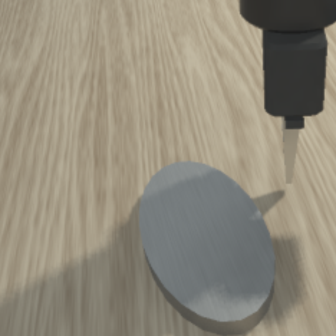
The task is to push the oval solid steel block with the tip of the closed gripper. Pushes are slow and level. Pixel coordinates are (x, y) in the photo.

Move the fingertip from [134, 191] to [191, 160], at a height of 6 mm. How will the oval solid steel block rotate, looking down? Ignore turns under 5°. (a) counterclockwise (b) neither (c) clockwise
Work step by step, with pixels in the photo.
In the photo, it goes mostly right.
The center of mass is at [204, 235].
The push's line passes above the center of mass.
Pushing right, above the center of mass, turns it clockwise.
Answer: c
